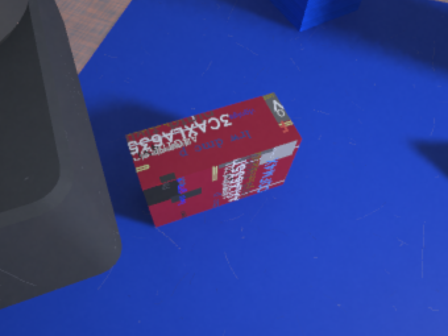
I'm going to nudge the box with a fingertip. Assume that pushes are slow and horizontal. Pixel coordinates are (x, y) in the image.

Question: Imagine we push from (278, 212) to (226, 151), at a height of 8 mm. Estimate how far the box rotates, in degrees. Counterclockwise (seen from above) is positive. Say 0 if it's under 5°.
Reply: 49
